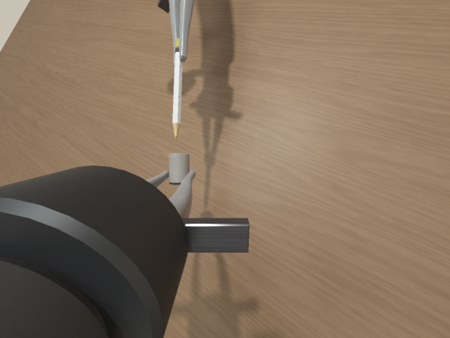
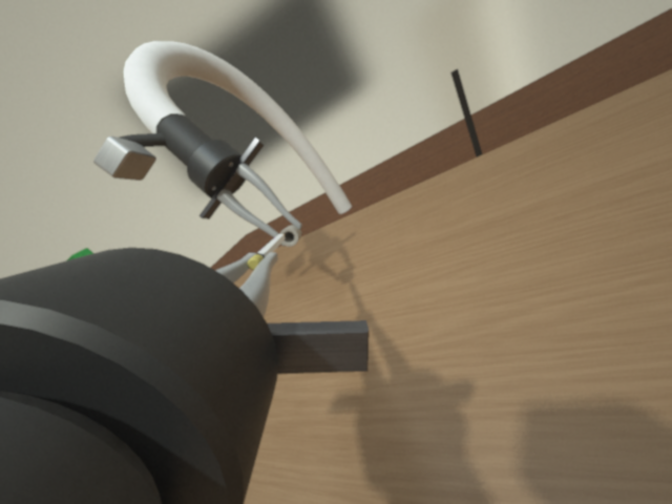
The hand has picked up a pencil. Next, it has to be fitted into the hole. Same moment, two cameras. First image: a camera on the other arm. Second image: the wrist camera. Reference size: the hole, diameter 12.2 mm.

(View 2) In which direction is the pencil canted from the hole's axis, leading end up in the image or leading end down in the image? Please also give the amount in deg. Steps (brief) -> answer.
Leading end at [284, 234]
50 mm back along its center line: [273, 245]
If it were straight, that would be at [272, 243]
The difference has a component of 2.6 px down in the image
At about 1.2 px/mm, that's 2.6 / 1.2 = 2.2 mm
Its back end leans asin(2.2 / 50) = 3° that way, so its leading end points up in the image
=> Up, 3°

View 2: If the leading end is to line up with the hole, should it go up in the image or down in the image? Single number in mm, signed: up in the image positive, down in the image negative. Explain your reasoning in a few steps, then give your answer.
Leading end at [284, 234], hole at [288, 237]
Gap along the axis ≈ 13.3 mm
Pushed straight in, it lands at [286, 232]
Its miss has a component of 4.5 px up in the image
Scale that way ≈ 0.92 px/mm
Offset = 4.5 / 0.92 = 4.9 mm
=> -4.9

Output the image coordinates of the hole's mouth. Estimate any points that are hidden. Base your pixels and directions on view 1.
[179, 154]

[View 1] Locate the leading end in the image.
[175, 140]

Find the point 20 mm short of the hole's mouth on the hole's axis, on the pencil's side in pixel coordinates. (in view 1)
[179, 134]

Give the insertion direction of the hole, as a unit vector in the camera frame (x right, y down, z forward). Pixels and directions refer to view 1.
[0.00, 1.00, 0.01]

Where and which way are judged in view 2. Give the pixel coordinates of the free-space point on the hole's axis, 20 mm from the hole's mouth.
[285, 240]

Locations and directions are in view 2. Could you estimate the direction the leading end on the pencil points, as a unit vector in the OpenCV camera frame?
[-0.03, -0.25, 0.97]

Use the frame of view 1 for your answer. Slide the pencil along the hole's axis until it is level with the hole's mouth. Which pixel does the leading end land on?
[175, 153]
